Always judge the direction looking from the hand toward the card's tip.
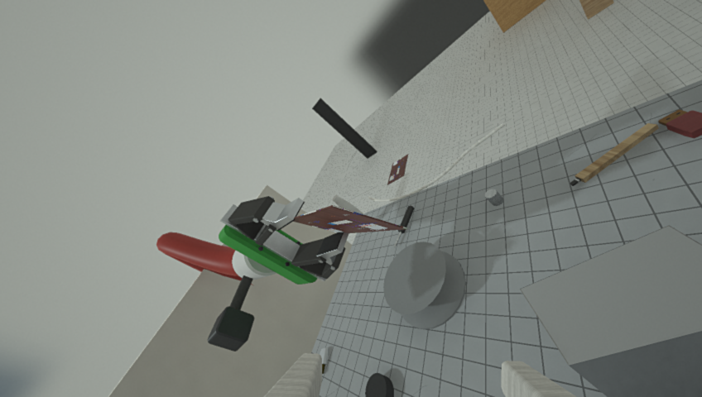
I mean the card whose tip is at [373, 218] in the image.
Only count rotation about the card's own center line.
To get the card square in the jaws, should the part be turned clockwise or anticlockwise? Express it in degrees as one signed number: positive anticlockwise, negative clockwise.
19
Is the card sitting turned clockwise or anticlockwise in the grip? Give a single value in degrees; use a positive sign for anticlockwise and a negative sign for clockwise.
-19
